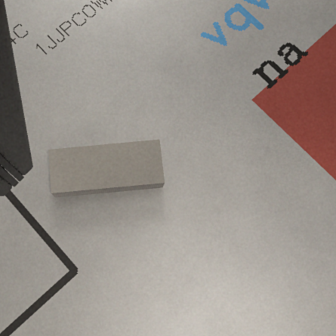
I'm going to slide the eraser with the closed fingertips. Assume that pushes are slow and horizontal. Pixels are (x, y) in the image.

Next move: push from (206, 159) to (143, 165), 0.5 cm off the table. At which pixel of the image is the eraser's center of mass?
(106, 168)

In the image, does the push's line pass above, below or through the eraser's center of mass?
Through it

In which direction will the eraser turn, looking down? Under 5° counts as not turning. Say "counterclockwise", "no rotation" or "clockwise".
no rotation
